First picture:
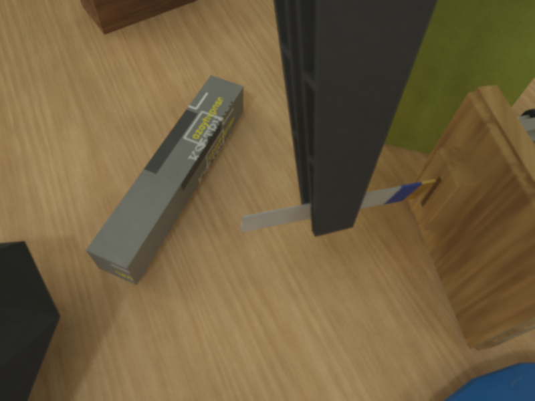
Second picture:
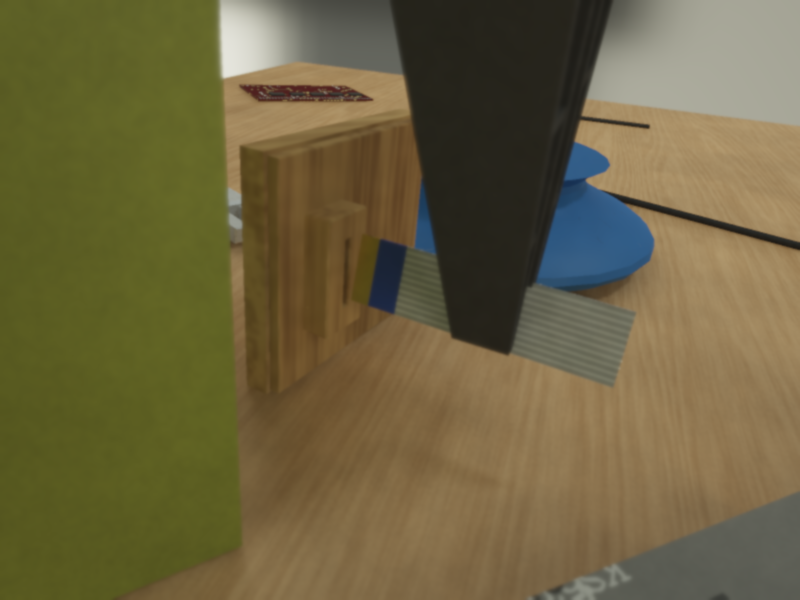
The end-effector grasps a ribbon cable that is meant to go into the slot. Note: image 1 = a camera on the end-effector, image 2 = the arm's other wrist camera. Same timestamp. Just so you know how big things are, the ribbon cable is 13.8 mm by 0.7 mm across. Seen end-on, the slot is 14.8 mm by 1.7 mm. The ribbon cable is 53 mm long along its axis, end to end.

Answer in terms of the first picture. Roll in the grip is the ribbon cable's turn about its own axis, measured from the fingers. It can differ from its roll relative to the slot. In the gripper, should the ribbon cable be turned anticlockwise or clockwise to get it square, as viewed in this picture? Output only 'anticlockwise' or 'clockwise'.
anticlockwise

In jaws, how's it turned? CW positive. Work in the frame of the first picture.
+29°

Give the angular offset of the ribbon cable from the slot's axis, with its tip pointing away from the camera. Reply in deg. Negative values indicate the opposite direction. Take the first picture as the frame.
1

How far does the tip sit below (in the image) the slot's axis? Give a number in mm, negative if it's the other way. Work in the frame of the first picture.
-1.0

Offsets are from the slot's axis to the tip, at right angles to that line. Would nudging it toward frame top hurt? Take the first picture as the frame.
Yes

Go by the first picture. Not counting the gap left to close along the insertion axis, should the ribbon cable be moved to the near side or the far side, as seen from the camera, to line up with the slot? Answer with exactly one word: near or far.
far

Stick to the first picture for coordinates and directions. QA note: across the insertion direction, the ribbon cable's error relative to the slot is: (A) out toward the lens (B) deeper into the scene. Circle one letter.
A

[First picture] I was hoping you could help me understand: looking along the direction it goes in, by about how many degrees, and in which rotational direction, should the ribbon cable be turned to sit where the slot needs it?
12° counterclockwise

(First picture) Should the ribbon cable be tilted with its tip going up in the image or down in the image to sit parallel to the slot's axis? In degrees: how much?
down, 3°
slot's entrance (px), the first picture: (429, 192)
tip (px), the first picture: (424, 189)
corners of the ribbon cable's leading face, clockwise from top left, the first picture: (413, 196), (435, 179), (435, 181), (414, 198)
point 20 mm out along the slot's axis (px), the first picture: (363, 201)
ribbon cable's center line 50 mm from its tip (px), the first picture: (252, 222)
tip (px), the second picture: (357, 267)
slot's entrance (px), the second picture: (346, 273)
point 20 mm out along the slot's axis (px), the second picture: (433, 302)
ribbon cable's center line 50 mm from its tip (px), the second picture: (607, 345)
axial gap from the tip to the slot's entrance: 2.5 mm
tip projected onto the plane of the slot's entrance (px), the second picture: (347, 264)
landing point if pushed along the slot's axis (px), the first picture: (432, 188)
